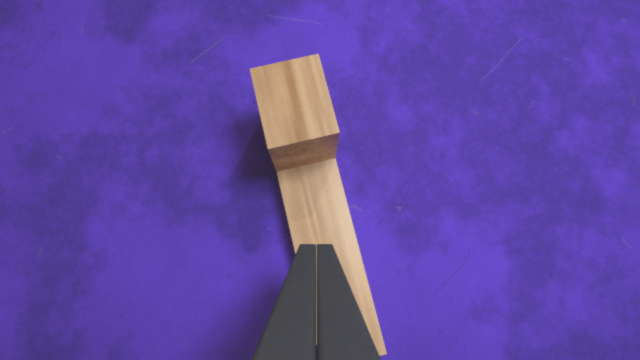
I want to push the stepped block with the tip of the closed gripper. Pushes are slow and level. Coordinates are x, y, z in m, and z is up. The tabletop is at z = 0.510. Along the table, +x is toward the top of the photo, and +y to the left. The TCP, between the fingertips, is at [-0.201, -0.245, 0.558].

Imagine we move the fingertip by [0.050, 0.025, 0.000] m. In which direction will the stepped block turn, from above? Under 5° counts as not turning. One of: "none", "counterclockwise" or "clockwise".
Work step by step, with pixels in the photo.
The push goes from [316, 253] to [258, 136].
In the photo, it goes mostly up.
The center of mass is at [308, 173]. Projected to the push's height, it's at [307, 158].
The push's line passes left of the center of mass.
Pushing up, left of the center of mass, turns it clockwise.
Answer: clockwise
